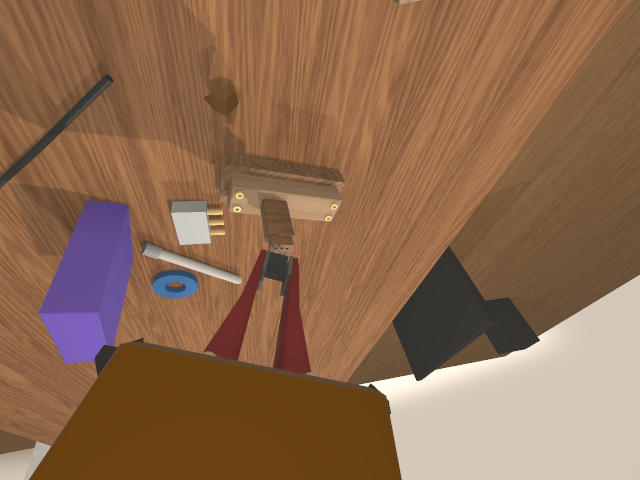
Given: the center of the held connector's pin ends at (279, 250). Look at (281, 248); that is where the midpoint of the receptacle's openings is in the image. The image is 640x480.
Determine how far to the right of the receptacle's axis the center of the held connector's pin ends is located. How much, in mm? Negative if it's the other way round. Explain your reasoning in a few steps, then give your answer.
Tip at (279, 250), receptacle at (281, 248)
Gap along the axis ≈ 1.4 mm
Pushed straight in, it lands at (279, 248)
Its miss has a component of 2.3 px to the left
Scale that way ≈ 1.58 px/mm
Offset = 2.3 / 1.58 = 1.5 mm
Answer: -1.5

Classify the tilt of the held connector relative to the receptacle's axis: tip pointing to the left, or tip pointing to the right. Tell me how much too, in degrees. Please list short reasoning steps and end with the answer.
Tip at (279, 250)
20 mm back along its center line: (275, 270)
If it were straight, that would be at (284, 276)
The difference has a component of 7.4 px to the left
At about 1.72 px/mm, that's 7.4 / 1.72 = 4.3 mm
Its tail end leans asin(4.3 / 20) = 12° that way, so its tip points to the right
Answer: right, 12°

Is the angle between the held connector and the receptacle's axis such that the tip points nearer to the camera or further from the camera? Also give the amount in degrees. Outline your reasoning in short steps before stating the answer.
Tip at (279, 250)
20 mm back along its center line: (275, 270)
If it were straight, that would be at (284, 276)
The difference has a component of 5.4 px nearer to the camera
At about 0.98 px/mm, that's 5.4 / 0.98 = 5.5 mm
Its tail end leans asin(5.5 / 20) = 16° that way, so its tip points further from the camera
Answer: further, 16°

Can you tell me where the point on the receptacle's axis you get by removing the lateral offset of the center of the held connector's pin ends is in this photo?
(282, 250)

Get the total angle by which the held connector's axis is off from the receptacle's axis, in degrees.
21°

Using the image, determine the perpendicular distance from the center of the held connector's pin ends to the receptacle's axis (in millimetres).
1.5 mm
